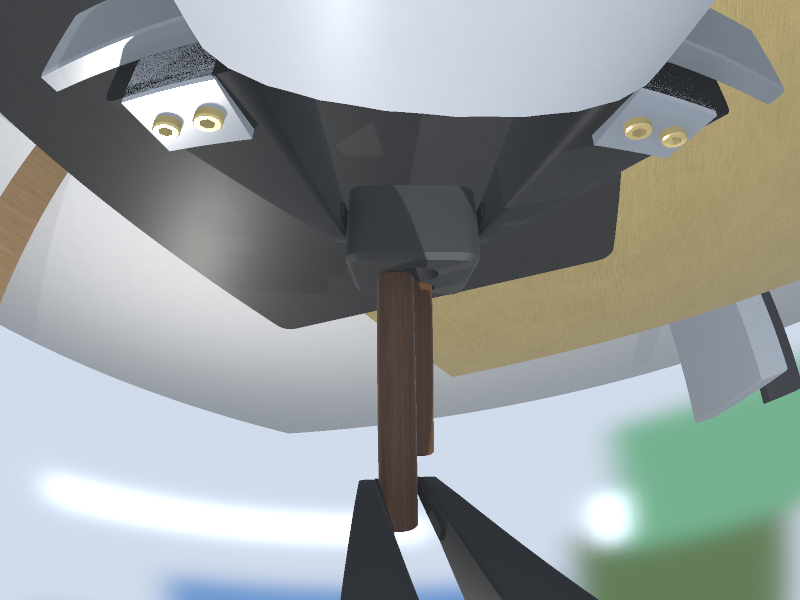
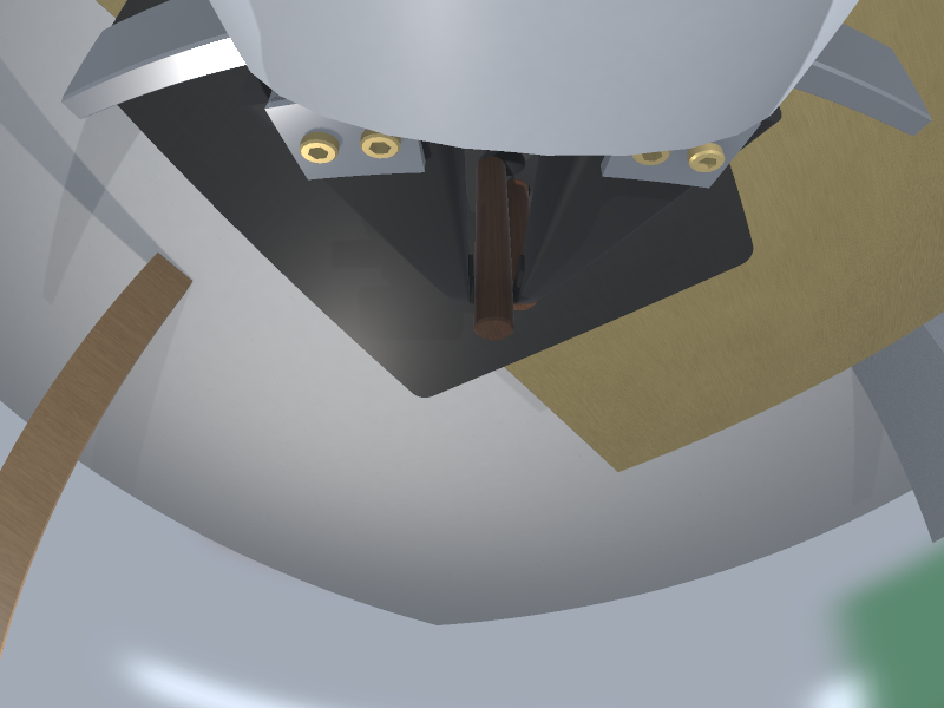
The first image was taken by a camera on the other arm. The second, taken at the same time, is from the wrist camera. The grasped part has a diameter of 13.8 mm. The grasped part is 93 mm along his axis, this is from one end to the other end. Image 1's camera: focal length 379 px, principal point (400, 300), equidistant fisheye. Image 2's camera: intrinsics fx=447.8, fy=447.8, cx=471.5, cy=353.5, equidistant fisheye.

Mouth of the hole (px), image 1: (417, 274)
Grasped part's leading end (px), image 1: (395, 275)
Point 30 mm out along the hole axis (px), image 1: (418, 354)
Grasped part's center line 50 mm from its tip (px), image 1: (396, 410)
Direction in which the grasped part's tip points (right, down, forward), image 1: [-0.02, -0.96, 0.26]
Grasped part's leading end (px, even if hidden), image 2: (490, 167)
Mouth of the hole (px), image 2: (508, 162)
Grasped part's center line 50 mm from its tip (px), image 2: (492, 239)
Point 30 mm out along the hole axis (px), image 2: (510, 203)
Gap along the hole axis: 0.2 mm
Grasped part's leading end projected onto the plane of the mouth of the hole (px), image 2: (490, 166)
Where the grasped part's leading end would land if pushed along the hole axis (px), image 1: (395, 275)
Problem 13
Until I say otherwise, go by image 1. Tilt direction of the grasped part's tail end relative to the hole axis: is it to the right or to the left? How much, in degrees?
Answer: Right, 1 degree
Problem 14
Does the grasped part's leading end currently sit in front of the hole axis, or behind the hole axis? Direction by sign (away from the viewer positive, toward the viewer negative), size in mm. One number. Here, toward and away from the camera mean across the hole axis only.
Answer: 0.8
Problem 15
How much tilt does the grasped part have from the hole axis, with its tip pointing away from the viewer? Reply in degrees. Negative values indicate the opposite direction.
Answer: 1
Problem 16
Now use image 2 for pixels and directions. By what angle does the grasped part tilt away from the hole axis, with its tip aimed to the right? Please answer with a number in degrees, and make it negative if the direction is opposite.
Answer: -1
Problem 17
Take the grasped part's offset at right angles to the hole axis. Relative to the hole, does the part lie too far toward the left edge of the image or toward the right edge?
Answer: It lies too far toward the left edge.
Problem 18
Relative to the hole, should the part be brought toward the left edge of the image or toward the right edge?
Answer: It should be brought toward the right edge.
